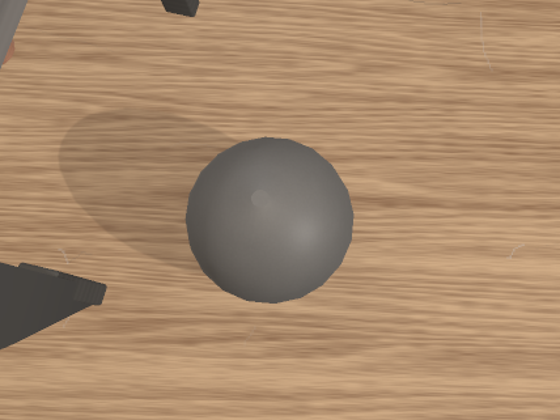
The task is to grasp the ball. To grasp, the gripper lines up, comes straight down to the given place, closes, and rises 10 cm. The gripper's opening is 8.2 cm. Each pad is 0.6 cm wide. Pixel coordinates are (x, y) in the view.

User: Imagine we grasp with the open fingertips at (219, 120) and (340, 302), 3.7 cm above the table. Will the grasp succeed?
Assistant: Yes.
